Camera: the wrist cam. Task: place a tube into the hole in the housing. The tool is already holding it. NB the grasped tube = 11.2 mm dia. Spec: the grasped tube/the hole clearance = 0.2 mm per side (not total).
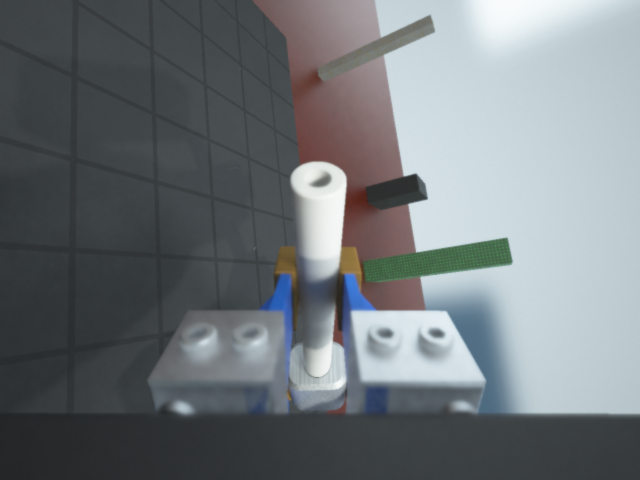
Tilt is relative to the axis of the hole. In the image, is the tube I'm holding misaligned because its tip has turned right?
No
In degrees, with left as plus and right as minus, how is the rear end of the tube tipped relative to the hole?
-2°
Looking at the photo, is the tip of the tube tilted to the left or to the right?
To the left.
